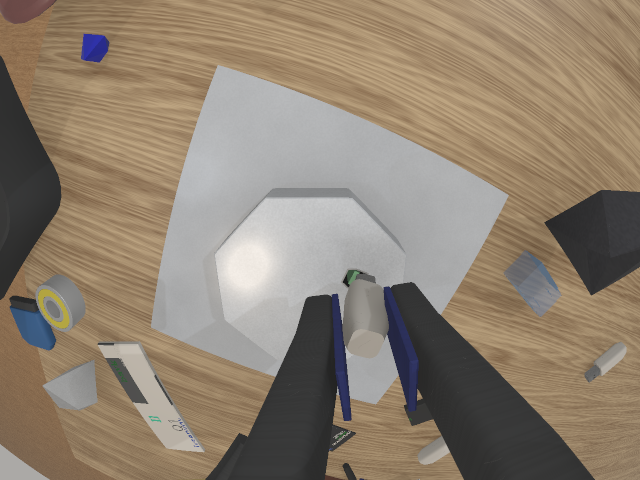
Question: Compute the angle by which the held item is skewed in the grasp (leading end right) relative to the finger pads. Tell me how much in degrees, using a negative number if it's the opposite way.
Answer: +5

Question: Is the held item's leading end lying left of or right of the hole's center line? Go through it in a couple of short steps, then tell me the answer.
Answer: Leading end at (363, 282), hole at (353, 279)
Gap along the axis ≈ 0.5 mm
Pushed straight in, it lands at (363, 281)
Its miss has a component of 8.5 px right
Scale that way ≈ 2.46 px/mm
Offset = 8.5 / 2.46 = 3.5 mm
=> right

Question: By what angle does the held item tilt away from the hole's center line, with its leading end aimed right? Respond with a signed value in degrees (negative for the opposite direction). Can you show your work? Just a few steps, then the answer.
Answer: Leading end at (363, 282)
30 mm back along its center line: (364, 321)
If it were straight, that would be at (372, 325)
The difference has a component of 7.1 px left
At about 3.09 px/mm, that's 7.1 / 3.09 = 2.3 mm
Its tail end leans asin(2.3 / 30) = 4° that way, so its leading end points right
=> +4

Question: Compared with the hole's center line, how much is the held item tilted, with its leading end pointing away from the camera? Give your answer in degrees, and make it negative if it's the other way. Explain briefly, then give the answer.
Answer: If it were straight, the held item would be seen about 29° from end-on
It's seen about 25° from end-on
Its tail end leans 29 - 25 = 4° toward the camera, so its leading end points away from the camera
=> +4

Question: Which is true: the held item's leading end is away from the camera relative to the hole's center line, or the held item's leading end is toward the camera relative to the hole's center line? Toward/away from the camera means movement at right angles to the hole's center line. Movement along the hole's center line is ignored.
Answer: away

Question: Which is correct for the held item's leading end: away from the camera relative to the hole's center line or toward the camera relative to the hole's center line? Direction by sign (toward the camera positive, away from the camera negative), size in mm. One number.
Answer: -2.0

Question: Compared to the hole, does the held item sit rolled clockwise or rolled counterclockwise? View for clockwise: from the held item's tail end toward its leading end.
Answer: counterclockwise

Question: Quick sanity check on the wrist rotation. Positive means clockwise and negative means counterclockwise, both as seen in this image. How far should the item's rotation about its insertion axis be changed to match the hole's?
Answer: 7°
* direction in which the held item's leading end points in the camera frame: [0.10, -0.31, 0.95]
